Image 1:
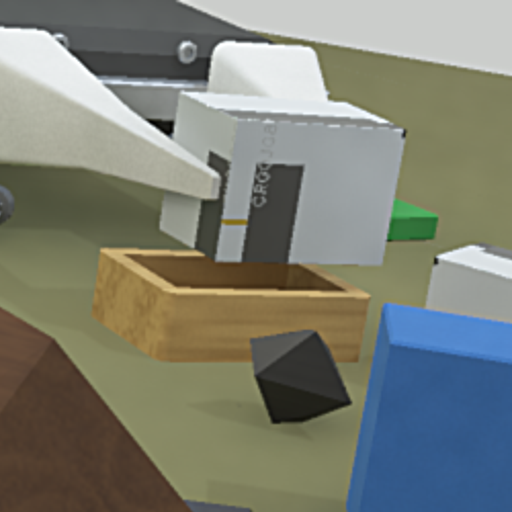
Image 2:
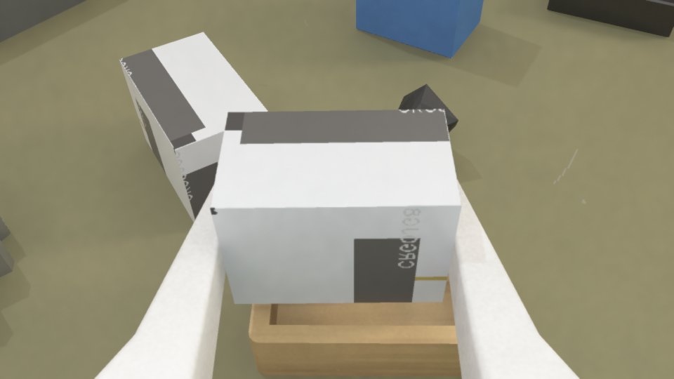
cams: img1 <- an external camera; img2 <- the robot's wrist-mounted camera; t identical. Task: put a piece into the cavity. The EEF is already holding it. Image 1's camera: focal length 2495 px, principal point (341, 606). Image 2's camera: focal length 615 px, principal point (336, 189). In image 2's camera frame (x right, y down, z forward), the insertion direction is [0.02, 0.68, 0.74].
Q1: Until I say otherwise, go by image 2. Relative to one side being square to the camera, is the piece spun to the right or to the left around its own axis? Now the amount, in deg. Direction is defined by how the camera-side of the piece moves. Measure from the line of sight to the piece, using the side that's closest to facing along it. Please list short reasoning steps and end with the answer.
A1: Across its lower end, its midline runs from (241, 255) to (435, 253)
Square to the camera, that would run from (240, 256) to (435, 251)
So it's rolled about 1° to the left
=> left, 1°

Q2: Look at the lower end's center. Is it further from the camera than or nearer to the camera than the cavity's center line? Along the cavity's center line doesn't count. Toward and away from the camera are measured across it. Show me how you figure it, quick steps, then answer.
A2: Image 2: lower end at (338, 254), cavity at (370, 274)
Image 1: lower end at (270, 247), cavity at (235, 272)
Let g be the gap along the axis, d the offset away from image 2's camera, and s the offset to the right in image 2
s ≈ -6.9 mm
In image 2 it looks 4.1 mm out along the axis: 0.57 g + 0.82 d + 0.04 s = 4.1
In image 1 it looks 6.5 mm out along the axis: 0.97 g - 0.2 d - 0.12 s = 6.5
Solving: g = 6.1 mm, d = 1.1 mm
=> further

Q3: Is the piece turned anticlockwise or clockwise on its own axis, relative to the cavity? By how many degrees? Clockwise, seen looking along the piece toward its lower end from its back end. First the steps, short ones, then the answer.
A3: Across its lower end, its midline runs from (241, 255) to (435, 253)
Matched to the cavity, that would run from (241, 253) to (435, 254)
So it's rolled about 1° anticlockwise
=> anticlockwise, 1°

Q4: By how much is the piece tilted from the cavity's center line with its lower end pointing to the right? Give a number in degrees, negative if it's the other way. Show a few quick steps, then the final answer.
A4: Lower end at (338, 254)
20 mm back along its center line: (336, 190)
If it were straight, that would be at (336, 190)
The difference has a component of 0.0 px to the right
At about 5.27 px/mm, that's 0.0 / 5.27 = 0.0 mm
Its back end leans asin(0.0 / 20) = 0° that way
=> 0
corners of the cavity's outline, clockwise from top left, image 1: (121, 253), (290, 259), (349, 291), (176, 287)
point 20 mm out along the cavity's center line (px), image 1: (250, 181)
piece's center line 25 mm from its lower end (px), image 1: (290, 132)
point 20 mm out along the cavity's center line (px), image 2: (372, 216)
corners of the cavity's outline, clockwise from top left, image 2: (278, 230), (459, 230), (474, 325), (269, 324)
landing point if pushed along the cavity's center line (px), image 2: (338, 270)
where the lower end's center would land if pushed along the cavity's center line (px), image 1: (266, 275)
